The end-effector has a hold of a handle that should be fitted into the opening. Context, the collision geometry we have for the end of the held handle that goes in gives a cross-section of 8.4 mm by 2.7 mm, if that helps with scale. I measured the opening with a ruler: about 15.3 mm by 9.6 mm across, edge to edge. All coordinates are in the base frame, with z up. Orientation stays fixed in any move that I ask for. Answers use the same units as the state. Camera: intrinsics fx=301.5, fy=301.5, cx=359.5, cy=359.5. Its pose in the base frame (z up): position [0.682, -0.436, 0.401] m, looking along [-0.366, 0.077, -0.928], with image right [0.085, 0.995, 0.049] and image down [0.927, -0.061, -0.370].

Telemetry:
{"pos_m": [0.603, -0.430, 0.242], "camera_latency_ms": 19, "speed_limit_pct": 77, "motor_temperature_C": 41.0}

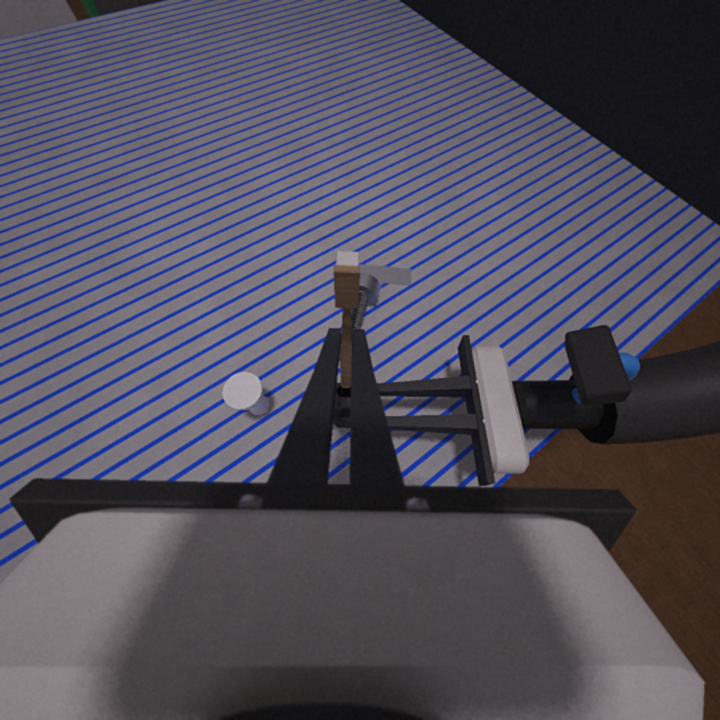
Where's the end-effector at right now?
[0.603, -0.430, 0.242]
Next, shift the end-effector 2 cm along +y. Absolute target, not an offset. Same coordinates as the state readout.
[0.603, -0.410, 0.242]
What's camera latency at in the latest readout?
19 ms
